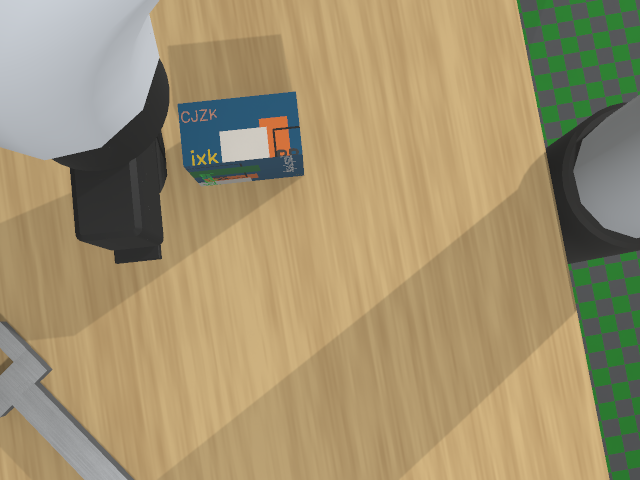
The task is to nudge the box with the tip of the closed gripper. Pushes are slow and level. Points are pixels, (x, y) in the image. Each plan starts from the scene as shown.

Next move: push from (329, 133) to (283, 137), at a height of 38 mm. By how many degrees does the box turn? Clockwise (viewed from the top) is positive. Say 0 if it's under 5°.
0

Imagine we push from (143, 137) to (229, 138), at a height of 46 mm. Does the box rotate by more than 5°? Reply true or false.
false

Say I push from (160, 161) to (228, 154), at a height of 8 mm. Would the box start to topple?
No.

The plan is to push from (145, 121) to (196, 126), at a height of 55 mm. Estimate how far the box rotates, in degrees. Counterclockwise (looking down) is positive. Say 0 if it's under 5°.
0

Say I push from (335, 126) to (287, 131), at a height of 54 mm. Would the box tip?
No

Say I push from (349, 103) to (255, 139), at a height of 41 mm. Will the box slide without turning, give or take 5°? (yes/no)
yes

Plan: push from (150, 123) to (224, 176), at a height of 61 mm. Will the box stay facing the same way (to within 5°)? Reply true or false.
false
